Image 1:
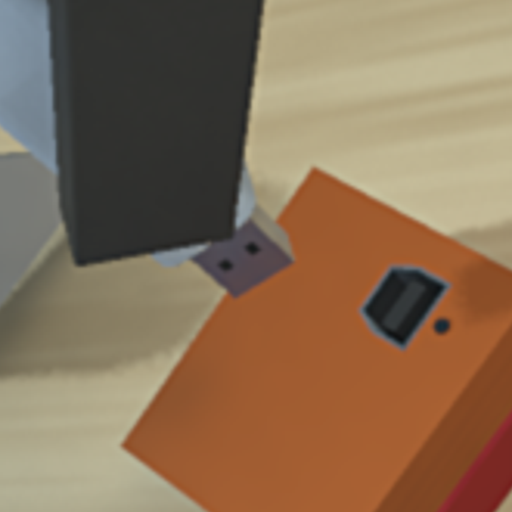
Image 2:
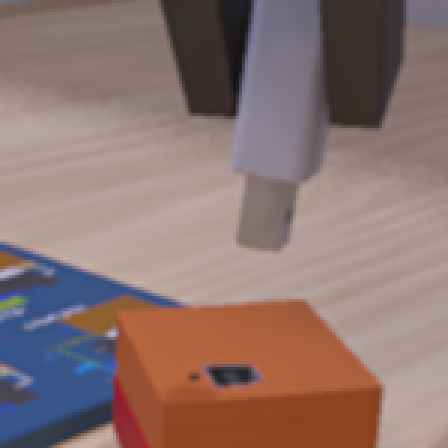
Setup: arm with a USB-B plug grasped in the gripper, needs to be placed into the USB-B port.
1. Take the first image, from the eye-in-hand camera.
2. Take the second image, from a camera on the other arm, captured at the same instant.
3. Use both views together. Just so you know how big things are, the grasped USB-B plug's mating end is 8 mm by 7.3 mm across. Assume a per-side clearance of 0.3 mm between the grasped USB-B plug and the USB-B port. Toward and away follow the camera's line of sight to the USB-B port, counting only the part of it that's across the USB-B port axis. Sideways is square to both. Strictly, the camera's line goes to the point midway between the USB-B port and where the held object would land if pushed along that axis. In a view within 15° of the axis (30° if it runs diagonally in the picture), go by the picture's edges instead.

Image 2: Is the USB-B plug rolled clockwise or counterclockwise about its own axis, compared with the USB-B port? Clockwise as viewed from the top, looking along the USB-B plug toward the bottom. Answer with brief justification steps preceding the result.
Across its bottom, its midline runs from [242, 239] to [283, 248]
Matched to the USB-B port, that would run from [241, 243] to [283, 245]
So it's rolled about 33° clockwise
So: Clockwise
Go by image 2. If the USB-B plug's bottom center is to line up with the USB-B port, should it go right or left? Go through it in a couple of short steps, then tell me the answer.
Bottom at [262, 244], USB-B port at [233, 375]
Gap along the axis ≈ 20.3 mm
Pushed straight in, it lands at [256, 357]
Its miss has a component of 21.8 px right
Scale that way ≈ 5.83 px/mm
Offset = 21.8 / 5.83 = 3.7 mm
So: Left
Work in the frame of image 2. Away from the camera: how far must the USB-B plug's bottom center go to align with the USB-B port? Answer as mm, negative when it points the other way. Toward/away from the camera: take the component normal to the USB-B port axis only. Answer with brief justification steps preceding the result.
Image 2: bottom at [262, 244], USB-B port at [233, 375]
Image 1: bottom at [259, 257], USB-B port at [401, 302]
Let g be the gap along the axis, d the offset away from image 2's camera, and s the offset to the right in image 2
s ≈ 3.7 mm
In image 2 it looks 22.0 mm out along the axis: 0.92 g + 0.39 d = 22.0
In image 1 it looks -8.2 mm across the axis (right is positive): -1.0 d + 0.03 s = -8.2
Solving: g = 20.4 mm, d = 8.3 mm
So: -8.3
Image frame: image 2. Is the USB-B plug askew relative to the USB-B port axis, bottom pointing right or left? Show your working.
Bottom at [262, 244]
30 mm back along its center line: [294, 55]
If it were straight, that would be at [274, 54]
The difference has a component of 20.9 px right
At about 6.52 px/mm, that's 20.9 / 6.52 = 3.2 mm
Its top leans asin(3.2 / 30) = 6° that way, so its bottom points left
So: Left
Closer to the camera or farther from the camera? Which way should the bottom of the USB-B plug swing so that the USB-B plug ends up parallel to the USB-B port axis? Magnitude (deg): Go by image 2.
Farther, 1°
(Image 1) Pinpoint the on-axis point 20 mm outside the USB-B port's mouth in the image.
[334, 226]
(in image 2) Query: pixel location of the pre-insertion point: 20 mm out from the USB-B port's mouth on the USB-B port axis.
[239, 261]
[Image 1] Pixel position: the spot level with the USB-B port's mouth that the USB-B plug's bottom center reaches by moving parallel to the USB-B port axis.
[332, 329]
